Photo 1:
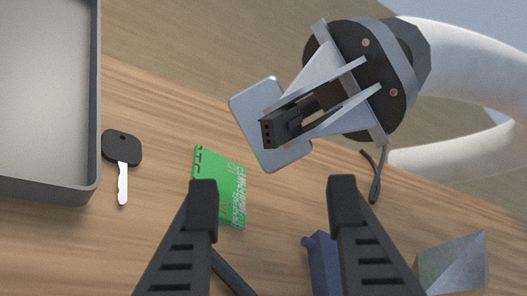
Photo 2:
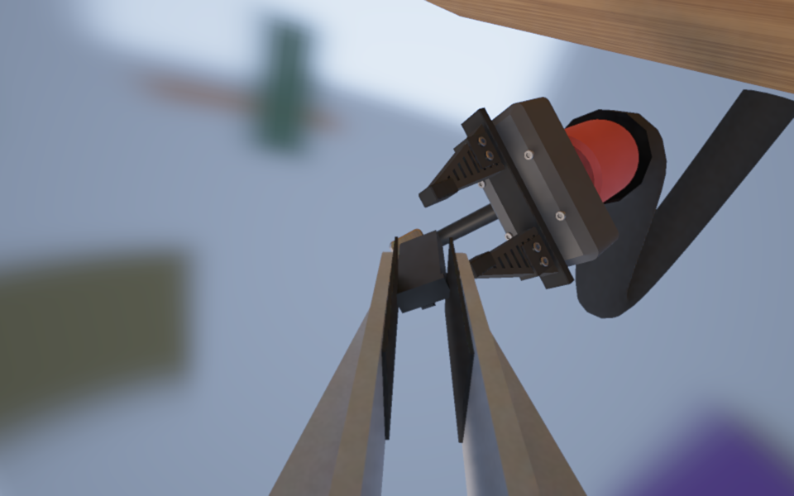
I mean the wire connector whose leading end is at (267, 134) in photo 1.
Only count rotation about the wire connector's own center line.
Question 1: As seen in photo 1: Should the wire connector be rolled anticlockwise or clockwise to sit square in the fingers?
anticlockwise
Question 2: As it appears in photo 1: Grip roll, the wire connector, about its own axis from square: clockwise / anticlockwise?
clockwise
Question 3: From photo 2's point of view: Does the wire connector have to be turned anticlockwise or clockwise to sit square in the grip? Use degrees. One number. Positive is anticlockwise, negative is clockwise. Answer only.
-25
